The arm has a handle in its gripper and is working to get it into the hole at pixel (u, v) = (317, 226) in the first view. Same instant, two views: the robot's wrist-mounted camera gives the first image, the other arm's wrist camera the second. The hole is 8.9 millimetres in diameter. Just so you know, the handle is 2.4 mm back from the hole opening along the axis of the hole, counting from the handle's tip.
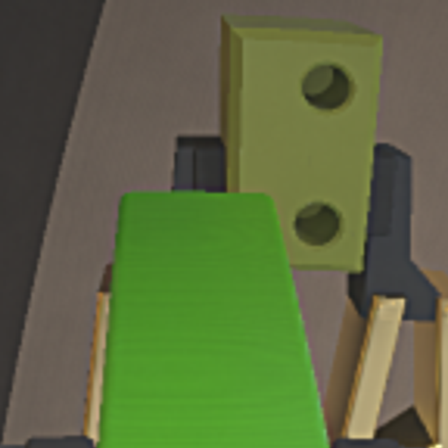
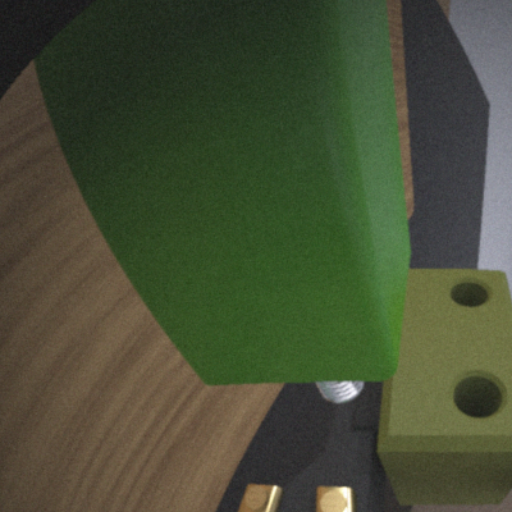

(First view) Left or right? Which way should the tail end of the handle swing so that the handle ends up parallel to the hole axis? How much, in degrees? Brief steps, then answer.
Tip at [193, 226]
50 mm back along its center line: [200, 341]
If it were straight, that would be at [200, 341]
The difference has a component of 0.0 px left
At about 7.31 px/mm, that's 0.0 / 7.31 = 0.0 mm
Its tail end leans asin(0.0 / 50) = 0° that way
Answer: 0°
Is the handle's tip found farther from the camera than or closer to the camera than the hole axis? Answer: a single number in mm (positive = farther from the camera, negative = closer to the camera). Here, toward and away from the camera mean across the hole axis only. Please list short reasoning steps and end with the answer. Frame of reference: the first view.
The first view: tip at [193, 226], hole at [317, 226]
The second view: tip at [342, 385], hole at [478, 393]
Let g be the gap along the axis, d the offset away from the first view's camera, and s the offset to the right in the first view
s ≈ -22.8 mm
In the first view it looks -9.9 mm out along the axis: 0.35 g + 0.92 d + 0.19 s = -9.9
In the second view it looks -2.8 mm out along the axis: 0.55 g - 0.73 d + 0.41 s = -2.8
Solving: g = 2.6 mm, d = -7.0 mm
Answer: -7.0
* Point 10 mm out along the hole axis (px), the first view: [325, 243]
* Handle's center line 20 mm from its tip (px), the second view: [308, 301]
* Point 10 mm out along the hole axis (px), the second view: [484, 358]
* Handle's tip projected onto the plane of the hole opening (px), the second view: [345, 392]
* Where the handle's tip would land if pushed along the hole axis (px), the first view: [193, 222]
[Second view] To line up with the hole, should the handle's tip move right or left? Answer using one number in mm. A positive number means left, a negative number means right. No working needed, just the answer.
-23.6
